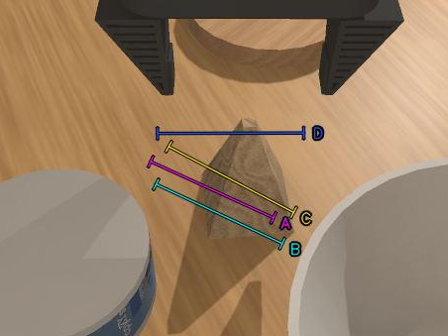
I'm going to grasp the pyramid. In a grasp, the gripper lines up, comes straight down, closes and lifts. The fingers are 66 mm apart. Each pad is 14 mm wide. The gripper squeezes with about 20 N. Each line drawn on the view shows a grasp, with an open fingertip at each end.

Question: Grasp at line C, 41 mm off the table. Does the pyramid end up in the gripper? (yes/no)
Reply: no
